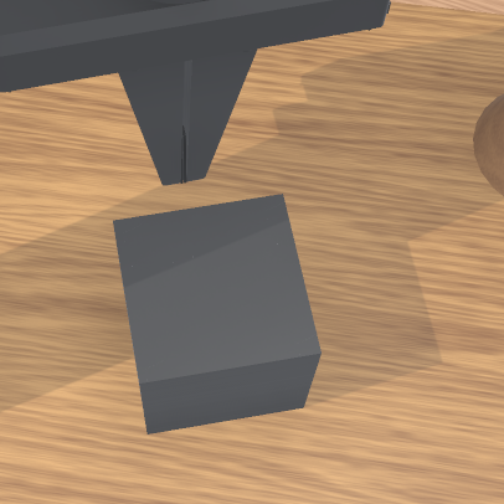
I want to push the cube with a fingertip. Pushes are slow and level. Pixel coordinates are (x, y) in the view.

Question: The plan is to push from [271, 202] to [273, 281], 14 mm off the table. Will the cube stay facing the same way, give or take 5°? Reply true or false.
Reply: false
